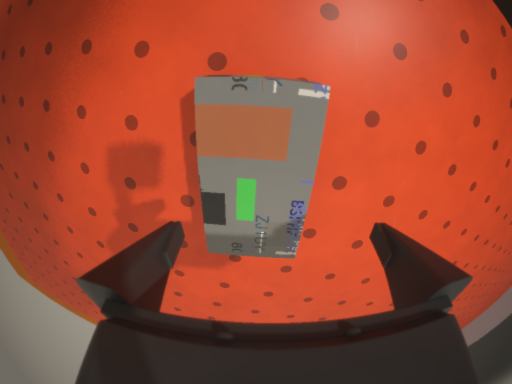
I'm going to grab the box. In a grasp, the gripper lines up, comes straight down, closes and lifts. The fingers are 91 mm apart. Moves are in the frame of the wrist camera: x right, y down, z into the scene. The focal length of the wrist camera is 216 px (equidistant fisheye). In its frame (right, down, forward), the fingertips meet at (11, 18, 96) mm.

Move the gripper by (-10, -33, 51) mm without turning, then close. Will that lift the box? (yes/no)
yes

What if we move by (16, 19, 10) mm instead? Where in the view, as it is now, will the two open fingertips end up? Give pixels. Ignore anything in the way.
(219, 261) and (382, 257)

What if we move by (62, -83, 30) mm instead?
(298, 91) and (412, 107)
